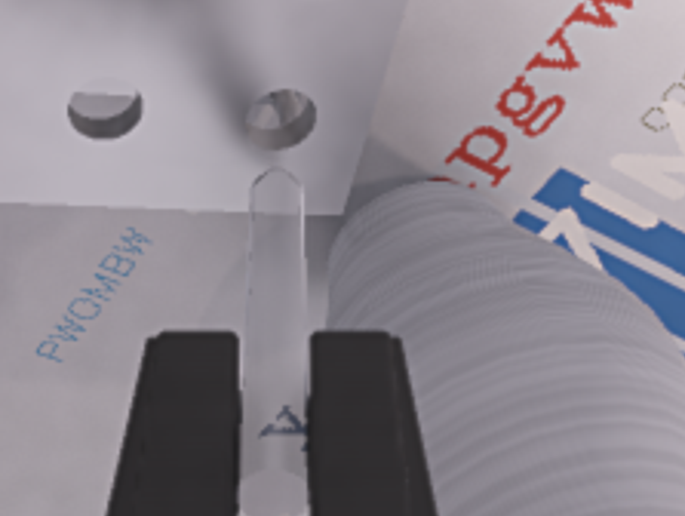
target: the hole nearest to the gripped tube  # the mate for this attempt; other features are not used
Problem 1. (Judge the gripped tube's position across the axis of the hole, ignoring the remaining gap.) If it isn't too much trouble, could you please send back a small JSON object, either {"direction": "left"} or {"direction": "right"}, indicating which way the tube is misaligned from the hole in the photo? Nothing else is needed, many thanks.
{"direction": "left"}
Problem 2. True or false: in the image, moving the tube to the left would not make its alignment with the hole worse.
False
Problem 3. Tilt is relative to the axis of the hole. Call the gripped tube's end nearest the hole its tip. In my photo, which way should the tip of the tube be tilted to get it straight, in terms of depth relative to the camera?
Toward the camera
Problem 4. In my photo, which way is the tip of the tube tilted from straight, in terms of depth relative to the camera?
Away from the camera
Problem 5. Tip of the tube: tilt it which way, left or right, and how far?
10° to the left
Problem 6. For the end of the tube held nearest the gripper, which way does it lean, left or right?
left
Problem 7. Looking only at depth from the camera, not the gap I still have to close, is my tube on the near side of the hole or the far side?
It's on the far side.
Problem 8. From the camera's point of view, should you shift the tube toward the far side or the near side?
The near side
